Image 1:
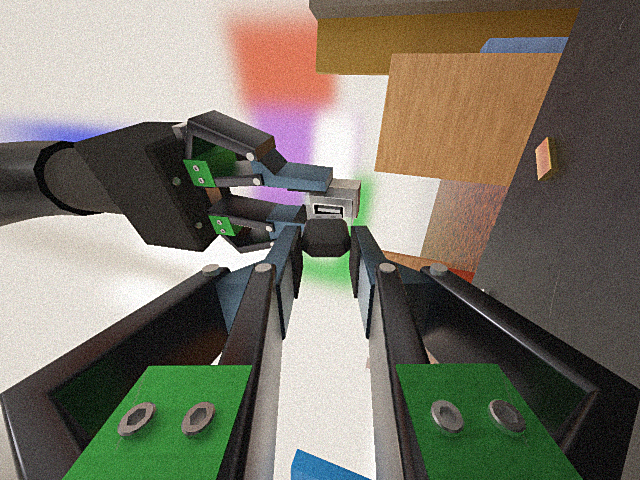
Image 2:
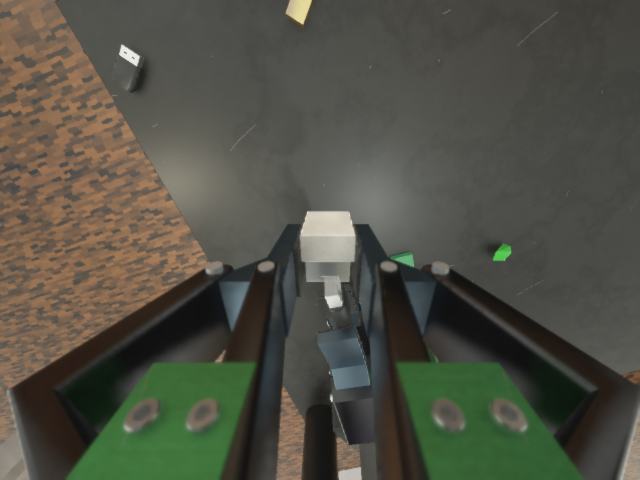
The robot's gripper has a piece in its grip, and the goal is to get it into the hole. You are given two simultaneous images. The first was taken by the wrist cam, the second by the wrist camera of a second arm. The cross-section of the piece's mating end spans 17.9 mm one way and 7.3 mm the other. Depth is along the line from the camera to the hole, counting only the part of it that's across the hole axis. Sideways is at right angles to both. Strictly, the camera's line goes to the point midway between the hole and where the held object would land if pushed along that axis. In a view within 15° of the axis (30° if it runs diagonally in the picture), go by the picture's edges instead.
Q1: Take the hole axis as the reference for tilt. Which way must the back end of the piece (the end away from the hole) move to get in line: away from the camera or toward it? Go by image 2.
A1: Toward it

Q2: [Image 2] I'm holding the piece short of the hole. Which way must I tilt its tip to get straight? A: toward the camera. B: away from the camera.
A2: B

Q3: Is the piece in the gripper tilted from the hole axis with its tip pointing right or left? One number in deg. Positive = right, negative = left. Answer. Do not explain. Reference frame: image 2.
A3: -14.6

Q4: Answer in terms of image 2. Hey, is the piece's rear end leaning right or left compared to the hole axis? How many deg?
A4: Right, 14.6 degrees

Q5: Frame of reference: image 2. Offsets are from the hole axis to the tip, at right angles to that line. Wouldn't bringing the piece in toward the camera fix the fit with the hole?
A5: Yes

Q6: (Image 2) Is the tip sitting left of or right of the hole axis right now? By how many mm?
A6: Right, 1 mm

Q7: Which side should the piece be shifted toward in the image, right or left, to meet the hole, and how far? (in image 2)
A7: Left, 1 mm

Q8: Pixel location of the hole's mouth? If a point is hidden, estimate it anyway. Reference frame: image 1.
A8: (328, 211)

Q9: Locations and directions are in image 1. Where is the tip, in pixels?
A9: (326, 220)

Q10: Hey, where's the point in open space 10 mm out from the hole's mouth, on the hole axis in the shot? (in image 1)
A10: (324, 220)

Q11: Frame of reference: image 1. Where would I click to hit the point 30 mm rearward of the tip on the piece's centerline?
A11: (326, 242)

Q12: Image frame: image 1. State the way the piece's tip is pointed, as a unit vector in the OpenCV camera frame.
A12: [-0.01, -0.43, 0.90]

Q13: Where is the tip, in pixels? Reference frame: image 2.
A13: (330, 282)

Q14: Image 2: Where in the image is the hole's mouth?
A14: (328, 265)

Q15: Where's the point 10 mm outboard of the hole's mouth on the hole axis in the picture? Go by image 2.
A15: (328, 281)

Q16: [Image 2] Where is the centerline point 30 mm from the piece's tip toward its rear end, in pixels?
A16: (342, 312)

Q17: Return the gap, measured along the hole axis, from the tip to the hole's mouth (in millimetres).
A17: 12 mm

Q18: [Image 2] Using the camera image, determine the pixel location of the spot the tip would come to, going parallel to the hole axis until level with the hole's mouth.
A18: (330, 264)

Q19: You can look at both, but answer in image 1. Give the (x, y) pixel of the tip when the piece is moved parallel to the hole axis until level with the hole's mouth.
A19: (330, 209)
